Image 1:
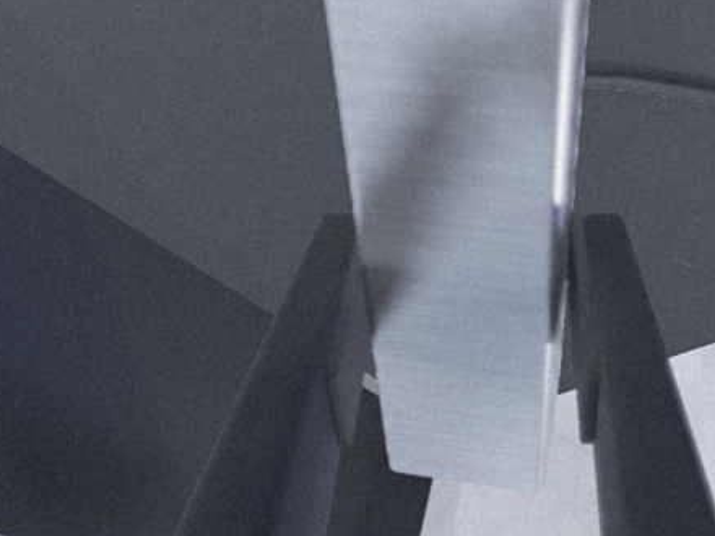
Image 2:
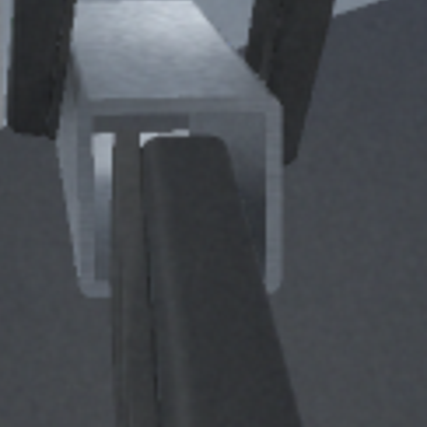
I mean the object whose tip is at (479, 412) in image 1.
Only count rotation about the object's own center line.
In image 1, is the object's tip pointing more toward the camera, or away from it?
away

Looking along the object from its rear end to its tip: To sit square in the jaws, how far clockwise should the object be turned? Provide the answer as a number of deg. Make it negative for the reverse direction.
-9

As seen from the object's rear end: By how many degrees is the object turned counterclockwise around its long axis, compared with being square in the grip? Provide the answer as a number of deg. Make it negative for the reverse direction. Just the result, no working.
-9

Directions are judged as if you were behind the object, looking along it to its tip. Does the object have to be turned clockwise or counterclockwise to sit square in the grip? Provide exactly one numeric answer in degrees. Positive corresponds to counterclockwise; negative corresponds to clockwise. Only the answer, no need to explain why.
+9
